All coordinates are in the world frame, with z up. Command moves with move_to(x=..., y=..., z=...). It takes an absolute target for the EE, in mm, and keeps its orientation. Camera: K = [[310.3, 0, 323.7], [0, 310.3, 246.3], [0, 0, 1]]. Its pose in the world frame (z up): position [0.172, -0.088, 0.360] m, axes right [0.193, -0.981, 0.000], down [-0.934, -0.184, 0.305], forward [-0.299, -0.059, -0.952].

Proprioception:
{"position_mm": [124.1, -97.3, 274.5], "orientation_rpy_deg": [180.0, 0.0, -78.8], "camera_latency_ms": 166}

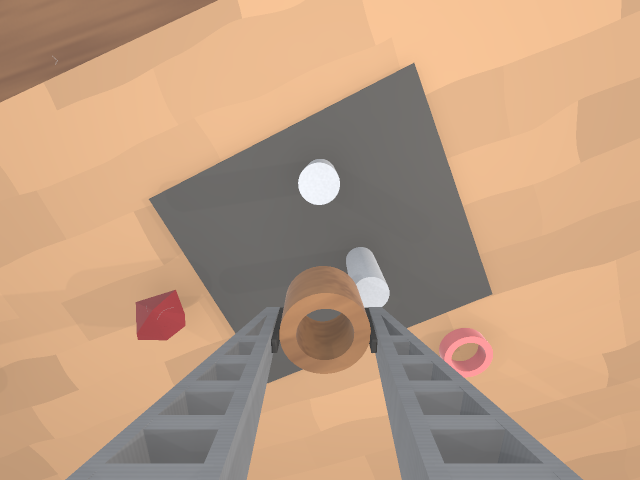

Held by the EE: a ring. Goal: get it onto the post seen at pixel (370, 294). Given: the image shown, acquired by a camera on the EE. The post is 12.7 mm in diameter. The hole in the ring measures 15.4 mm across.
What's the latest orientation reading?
[180.0, 0.0, -78.8]
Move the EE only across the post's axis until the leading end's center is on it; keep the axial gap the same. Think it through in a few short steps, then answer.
Now at [124.1, -97.3, 274.5]
Move by [3.8, -15.8, 0.0]
x: 124.1 + 3.8 = 127.9
y: -97.3 - 15.8 = -113.1
z: 274.5 + 0.0 = 274.5
So: move_to(x=127.9, y=-113.1, z=274.5)
